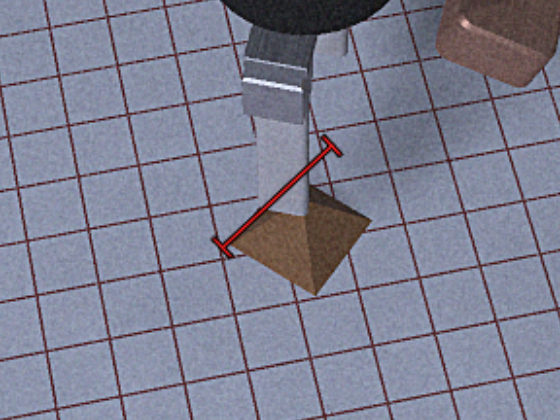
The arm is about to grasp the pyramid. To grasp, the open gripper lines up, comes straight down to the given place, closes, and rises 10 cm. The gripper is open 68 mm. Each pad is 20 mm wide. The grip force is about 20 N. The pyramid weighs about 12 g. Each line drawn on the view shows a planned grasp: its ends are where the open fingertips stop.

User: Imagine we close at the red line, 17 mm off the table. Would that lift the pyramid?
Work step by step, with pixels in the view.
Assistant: Open fingertips: [222, 247] and [331, 145]
Way in: clear.
The fingers overlap it by 8 mm from their tips.
They meet a corner or a slope.
That's too steep for friction to hold.
Answer: No
